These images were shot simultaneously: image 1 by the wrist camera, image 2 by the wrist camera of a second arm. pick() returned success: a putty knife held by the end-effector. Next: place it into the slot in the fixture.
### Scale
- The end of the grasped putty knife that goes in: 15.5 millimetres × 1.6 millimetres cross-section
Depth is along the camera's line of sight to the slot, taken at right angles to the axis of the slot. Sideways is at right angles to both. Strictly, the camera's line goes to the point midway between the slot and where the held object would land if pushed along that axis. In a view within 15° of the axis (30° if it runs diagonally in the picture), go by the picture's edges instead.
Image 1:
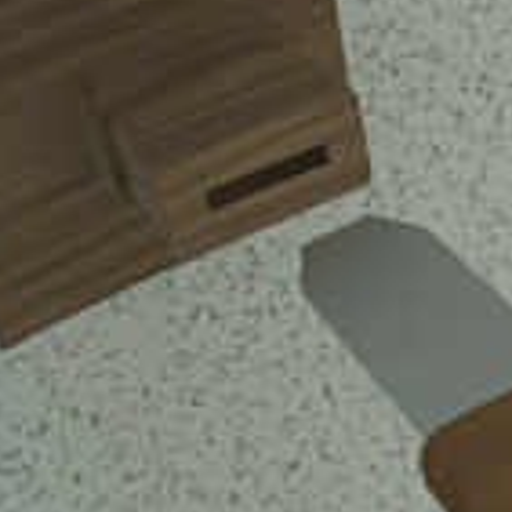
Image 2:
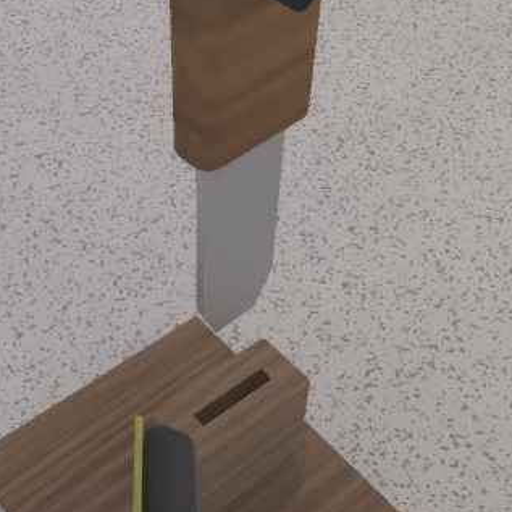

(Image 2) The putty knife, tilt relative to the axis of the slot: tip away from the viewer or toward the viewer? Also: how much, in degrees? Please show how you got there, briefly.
Tip at (233, 318)
50 mm back along its center line: (244, 77)
If it were straight, that would be at (244, 77)
The difference has a component of 0.0 px toward the viewer
At about 4.74 px/mm, that's 0.0 / 4.74 = 0.0 mm
Its rear end leans asin(0.0 / 50) = 0° that way
So: 0 degrees
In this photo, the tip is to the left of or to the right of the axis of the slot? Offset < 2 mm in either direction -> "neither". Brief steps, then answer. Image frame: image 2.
Tip at (233, 318), slot at (232, 396)
Gap along the axis ≈ 21.9 mm
Pushed straight in, it lands at (230, 389)
Its miss has a component of 2.8 px to the left
Scale that way ≈ 5.26 px/mm
Offset = 2.8 / 5.26 = 0.5 mm
So: neither
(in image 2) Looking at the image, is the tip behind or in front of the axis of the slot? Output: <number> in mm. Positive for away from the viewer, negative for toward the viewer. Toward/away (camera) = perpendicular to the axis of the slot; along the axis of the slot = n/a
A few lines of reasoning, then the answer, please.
Image 2: tip at (233, 318), slot at (232, 396)
Image 1: tip at (336, 232), slot at (268, 176)
Let g be the gap along the axis, d the offset away from image 2's camera, and s the offset to the right in image 2
s ≈ -0.5 mm
In image 2 it looks 13.5 mm out along the axis: 0.56 g + 0.83 d = 13.5
In image 1 it looks 10.2 mm out along the axis: 0.51 g - 0.32 d + 0.8 s = 10.2
Solving: g = 21.8 mm, d = 1.6 mm
So: 1.6
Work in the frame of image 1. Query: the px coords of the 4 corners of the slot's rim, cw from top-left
(204, 192), (326, 142), (330, 163), (210, 212)
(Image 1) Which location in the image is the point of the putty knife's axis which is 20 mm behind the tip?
(413, 311)
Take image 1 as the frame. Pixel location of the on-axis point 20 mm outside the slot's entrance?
(327, 239)
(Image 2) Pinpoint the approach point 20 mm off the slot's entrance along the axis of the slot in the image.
(236, 332)
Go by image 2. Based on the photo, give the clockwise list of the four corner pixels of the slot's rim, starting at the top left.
(192, 415), (261, 368), (272, 378), (203, 426)
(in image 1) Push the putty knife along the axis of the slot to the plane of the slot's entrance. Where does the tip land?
(270, 164)
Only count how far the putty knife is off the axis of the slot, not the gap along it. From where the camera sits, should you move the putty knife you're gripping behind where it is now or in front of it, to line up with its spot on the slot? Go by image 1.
Behind
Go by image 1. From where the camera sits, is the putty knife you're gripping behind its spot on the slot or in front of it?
In front
